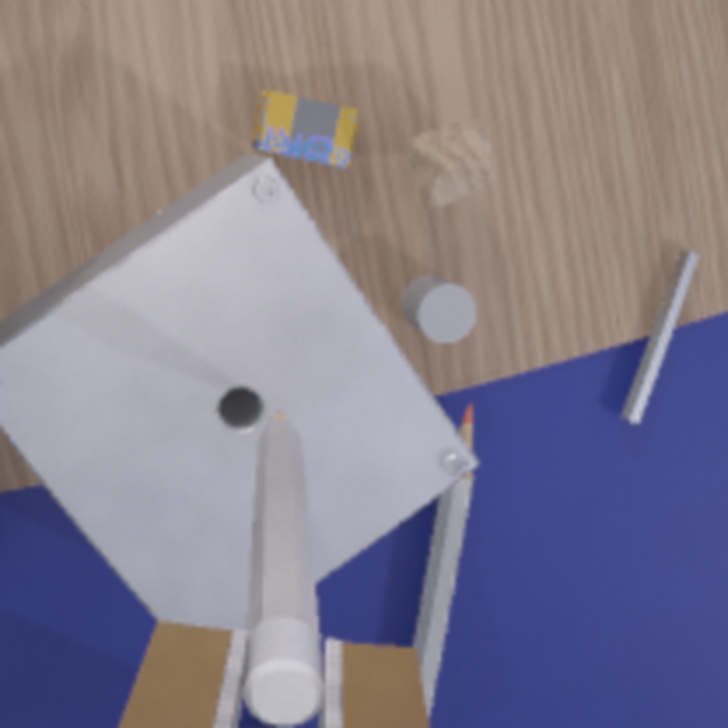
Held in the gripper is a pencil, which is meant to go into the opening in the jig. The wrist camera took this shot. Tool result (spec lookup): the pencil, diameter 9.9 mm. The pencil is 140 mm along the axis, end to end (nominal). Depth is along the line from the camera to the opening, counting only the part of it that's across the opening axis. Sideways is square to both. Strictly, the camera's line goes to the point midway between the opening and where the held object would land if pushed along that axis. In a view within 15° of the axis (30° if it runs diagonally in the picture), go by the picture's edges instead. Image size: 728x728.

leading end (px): (279, 413)
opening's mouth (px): (241, 409)
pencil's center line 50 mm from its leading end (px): (280, 475)
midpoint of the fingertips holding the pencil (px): (284, 664)
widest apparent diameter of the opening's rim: 43 px
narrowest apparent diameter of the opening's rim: 41 px
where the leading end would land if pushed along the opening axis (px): (278, 410)

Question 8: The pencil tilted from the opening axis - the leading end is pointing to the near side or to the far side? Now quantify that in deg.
far side, 5°

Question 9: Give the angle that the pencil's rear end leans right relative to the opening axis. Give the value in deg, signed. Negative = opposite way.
-8

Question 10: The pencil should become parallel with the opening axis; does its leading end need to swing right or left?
left

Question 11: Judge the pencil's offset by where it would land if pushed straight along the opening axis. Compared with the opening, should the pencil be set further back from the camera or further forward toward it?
Further forward

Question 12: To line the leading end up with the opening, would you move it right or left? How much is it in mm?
left, 8.2 mm

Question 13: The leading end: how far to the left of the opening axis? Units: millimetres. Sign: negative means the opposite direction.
-8.2
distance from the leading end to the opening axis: 9.4 mm
